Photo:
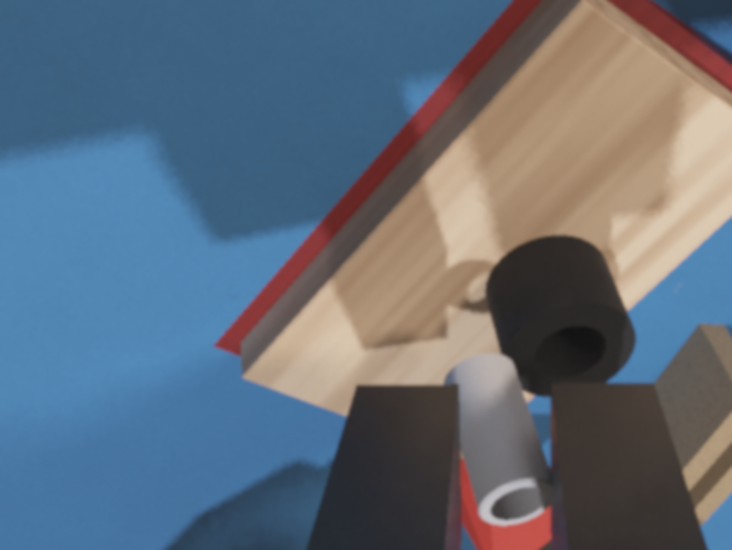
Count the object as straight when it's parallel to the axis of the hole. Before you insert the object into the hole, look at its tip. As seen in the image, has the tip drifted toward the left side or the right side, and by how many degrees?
The left side, 3 degrees

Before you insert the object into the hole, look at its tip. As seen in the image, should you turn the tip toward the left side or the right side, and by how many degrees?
The right side, 3 degrees

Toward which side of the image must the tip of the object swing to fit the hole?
Right

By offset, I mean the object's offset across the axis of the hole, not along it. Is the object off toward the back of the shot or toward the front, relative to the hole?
Toward the front

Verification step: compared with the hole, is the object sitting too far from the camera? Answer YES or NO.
NO

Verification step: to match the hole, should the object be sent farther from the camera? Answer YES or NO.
YES

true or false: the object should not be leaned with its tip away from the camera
false

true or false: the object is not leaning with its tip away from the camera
true

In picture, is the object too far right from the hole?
No

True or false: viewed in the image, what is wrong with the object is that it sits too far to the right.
False

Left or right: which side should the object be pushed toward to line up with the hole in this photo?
right
